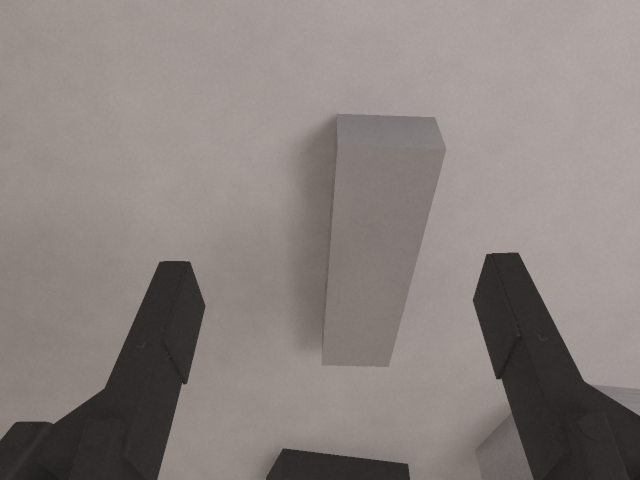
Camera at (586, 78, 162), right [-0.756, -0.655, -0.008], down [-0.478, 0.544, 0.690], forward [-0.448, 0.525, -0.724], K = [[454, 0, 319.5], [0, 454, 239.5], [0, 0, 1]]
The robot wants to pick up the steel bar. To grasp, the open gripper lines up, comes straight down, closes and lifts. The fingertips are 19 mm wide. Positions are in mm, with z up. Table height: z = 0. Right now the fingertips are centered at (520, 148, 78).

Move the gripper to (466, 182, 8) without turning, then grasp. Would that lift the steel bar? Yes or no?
Yes
